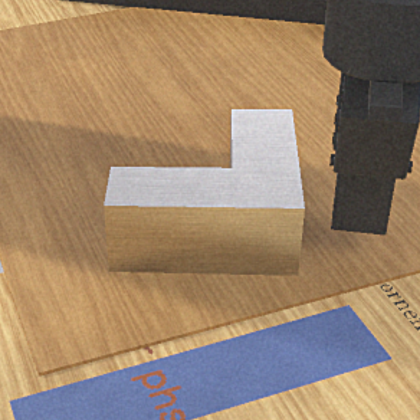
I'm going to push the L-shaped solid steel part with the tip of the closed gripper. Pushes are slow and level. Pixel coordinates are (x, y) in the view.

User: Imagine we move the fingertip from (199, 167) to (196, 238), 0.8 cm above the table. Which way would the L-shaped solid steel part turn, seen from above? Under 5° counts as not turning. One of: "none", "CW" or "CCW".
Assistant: CCW
